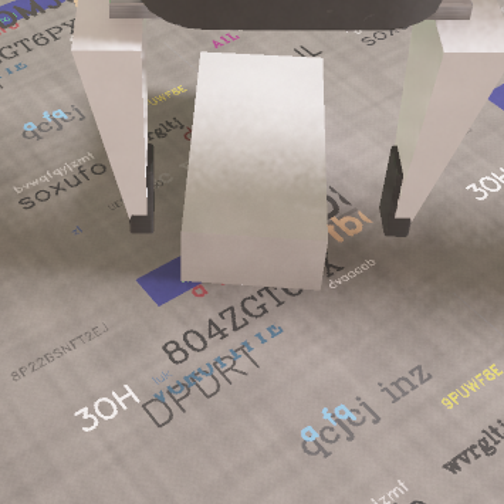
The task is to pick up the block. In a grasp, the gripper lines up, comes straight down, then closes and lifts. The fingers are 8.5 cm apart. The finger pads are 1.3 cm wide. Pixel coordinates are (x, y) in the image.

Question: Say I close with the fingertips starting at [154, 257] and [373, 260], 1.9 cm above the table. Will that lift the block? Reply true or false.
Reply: true
